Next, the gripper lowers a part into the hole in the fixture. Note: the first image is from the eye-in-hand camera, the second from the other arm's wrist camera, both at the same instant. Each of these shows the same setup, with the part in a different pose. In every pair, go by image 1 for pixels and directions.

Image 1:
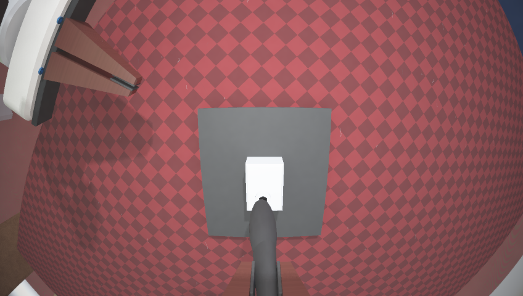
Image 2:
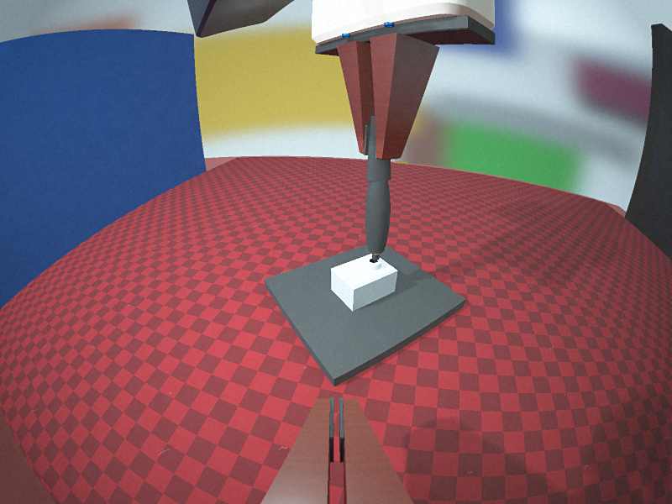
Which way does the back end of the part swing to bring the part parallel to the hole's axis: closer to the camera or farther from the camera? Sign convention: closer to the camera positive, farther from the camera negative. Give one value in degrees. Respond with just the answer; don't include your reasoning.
0
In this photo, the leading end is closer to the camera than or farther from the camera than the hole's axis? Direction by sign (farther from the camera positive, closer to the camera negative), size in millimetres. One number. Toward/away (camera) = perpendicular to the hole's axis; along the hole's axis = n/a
1

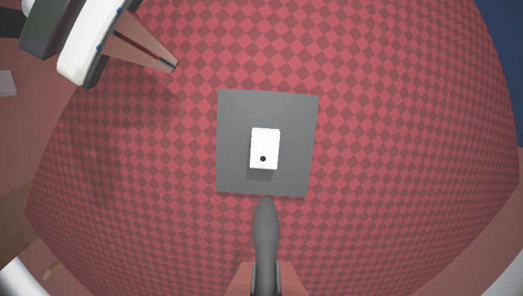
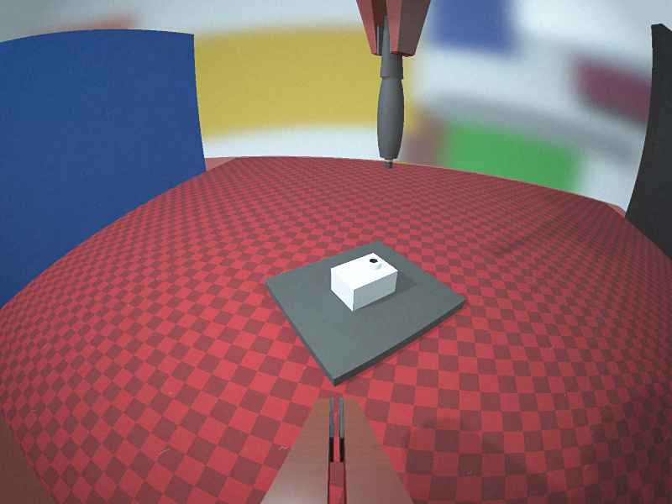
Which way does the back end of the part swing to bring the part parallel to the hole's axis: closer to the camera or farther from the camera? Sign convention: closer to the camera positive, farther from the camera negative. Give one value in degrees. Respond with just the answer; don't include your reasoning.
0
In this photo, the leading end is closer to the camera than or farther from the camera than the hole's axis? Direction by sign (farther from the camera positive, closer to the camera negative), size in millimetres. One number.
9

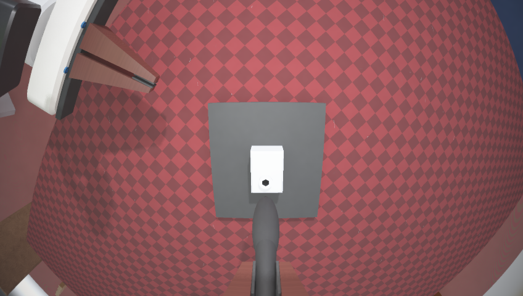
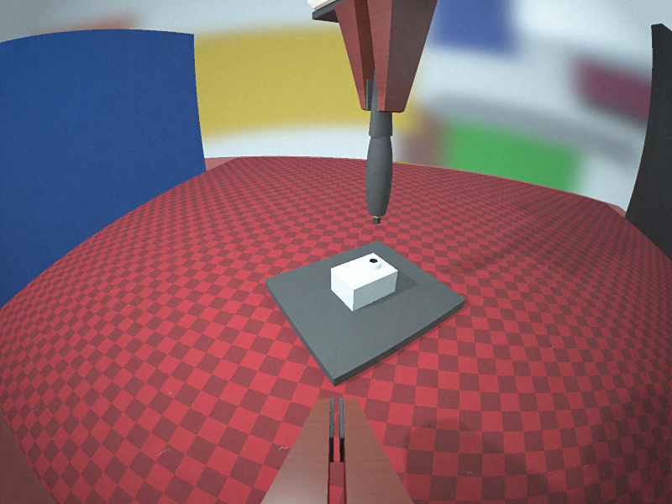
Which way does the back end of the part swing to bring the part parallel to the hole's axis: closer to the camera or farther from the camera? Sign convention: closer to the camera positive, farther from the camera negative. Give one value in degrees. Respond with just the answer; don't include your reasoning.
0
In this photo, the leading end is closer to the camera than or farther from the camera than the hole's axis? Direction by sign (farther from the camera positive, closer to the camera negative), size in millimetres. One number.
0

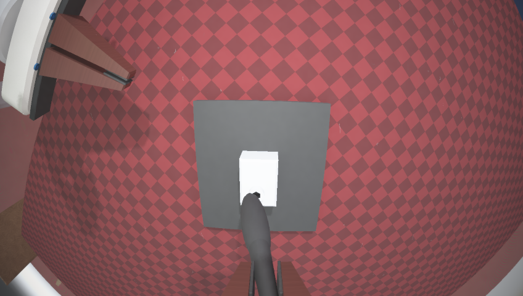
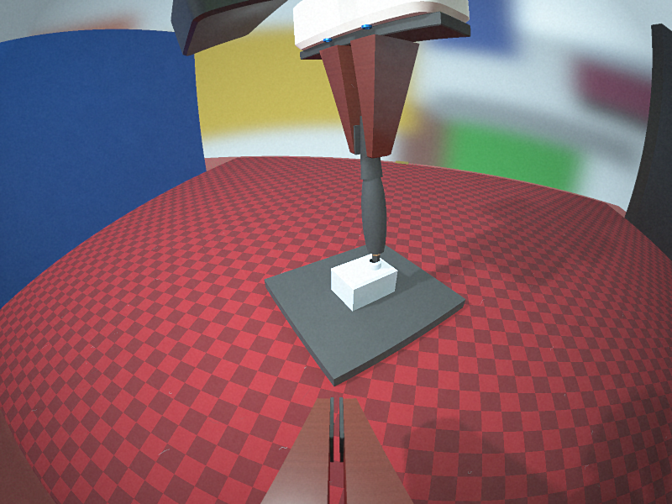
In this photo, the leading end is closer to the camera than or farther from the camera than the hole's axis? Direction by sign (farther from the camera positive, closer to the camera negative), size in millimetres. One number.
-1

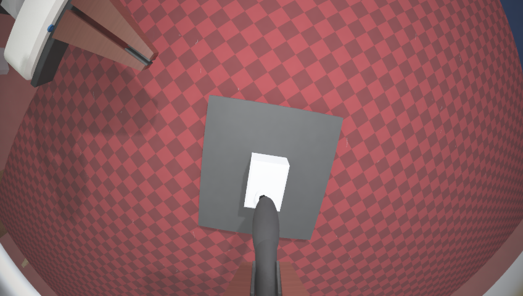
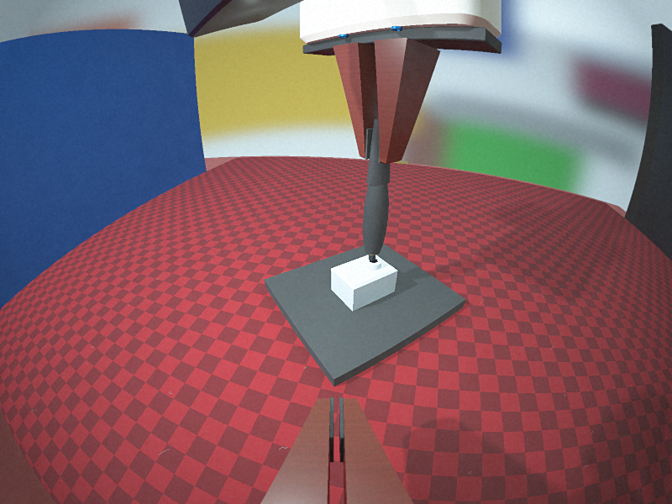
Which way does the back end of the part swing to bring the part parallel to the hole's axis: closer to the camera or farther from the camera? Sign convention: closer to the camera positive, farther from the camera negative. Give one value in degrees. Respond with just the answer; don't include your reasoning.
0
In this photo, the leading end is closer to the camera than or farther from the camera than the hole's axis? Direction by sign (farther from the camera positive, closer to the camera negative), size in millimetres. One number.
0
